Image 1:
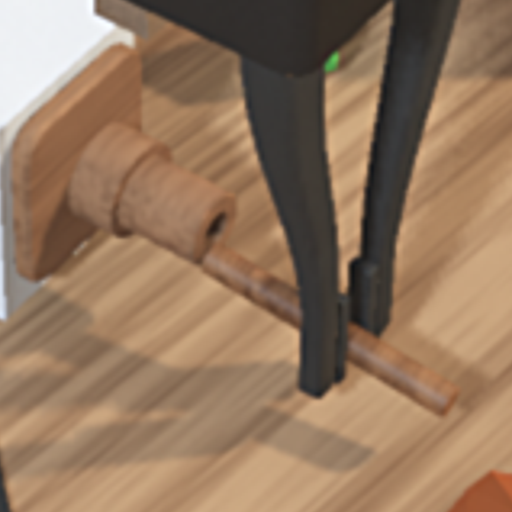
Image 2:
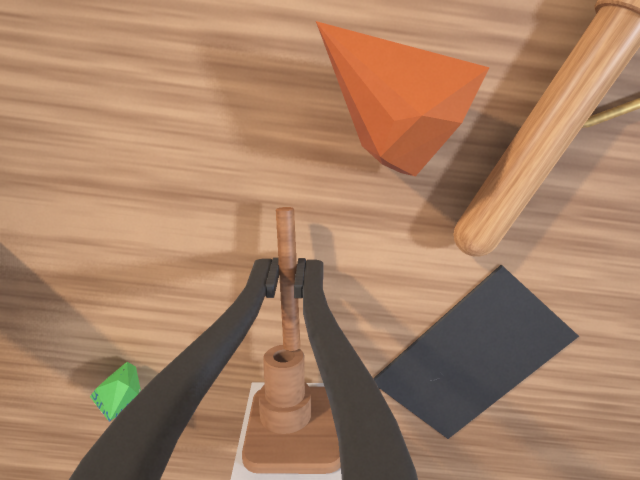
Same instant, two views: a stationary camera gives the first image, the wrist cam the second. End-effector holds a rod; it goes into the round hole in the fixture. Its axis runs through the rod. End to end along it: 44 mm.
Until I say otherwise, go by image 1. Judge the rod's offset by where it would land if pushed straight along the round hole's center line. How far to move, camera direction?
1.4 mm toward the camera.
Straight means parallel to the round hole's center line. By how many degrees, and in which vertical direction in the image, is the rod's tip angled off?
3° up
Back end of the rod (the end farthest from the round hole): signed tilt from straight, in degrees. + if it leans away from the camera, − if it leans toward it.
7°
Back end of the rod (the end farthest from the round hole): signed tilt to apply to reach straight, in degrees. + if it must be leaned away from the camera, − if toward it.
-7°
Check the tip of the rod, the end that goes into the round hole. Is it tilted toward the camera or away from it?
Toward the camera
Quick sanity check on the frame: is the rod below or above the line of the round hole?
Below
